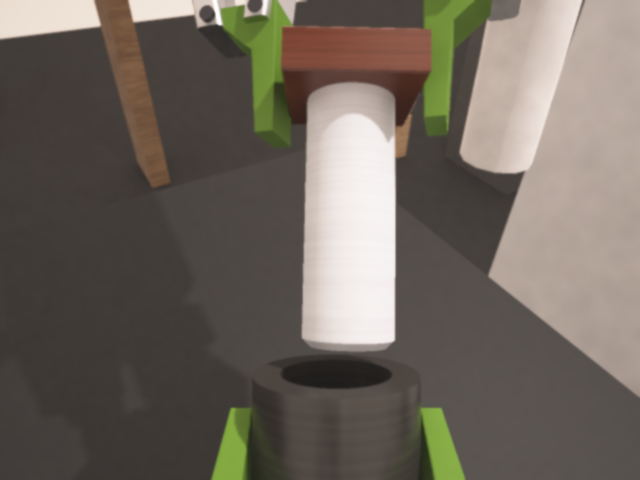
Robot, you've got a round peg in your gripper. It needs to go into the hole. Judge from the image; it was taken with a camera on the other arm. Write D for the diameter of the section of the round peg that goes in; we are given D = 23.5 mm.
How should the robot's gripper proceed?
Swing the round peg's tail end 5.0° toward the camera, pivoting on its tip. Shift the round peg 3.0 mm left and 3.3 mm toward the camera. Then guide it straight in.
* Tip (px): [347, 346]
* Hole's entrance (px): [335, 372]
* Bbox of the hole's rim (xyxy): [280, 359, 392, 388]
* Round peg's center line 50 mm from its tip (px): [350, 155]
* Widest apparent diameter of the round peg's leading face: 77 px
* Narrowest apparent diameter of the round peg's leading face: 9 px
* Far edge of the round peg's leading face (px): [347, 342]
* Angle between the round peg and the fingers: 0.0°
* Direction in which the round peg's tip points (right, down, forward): [-0.02, 0.99, -0.12]
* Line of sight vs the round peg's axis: 83.6°
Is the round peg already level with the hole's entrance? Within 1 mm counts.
No
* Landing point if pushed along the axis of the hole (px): [347, 369]
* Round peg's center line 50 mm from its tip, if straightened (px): [347, 151]
